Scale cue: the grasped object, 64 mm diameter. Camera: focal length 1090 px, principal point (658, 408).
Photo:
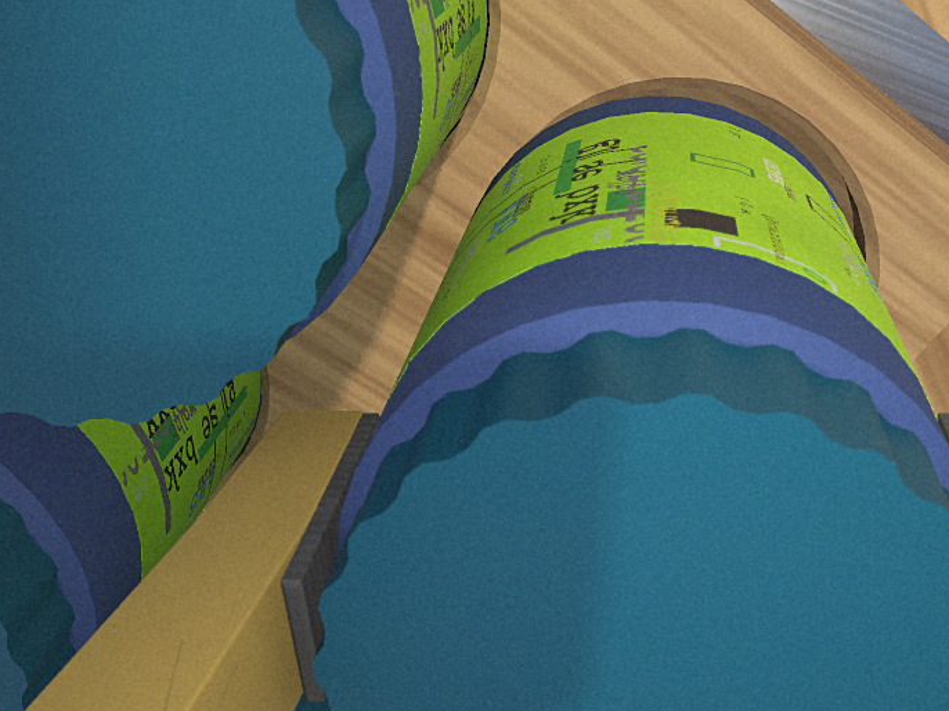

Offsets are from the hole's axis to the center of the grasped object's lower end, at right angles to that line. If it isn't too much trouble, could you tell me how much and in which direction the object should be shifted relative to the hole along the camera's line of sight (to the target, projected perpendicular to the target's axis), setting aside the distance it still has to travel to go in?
2.3 mm away from the camera
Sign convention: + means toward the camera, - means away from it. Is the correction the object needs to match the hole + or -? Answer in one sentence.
The correction is -.
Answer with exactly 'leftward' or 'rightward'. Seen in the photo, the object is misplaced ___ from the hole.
leftward
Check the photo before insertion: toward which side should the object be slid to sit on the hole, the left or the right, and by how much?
The right, 3.4 mm
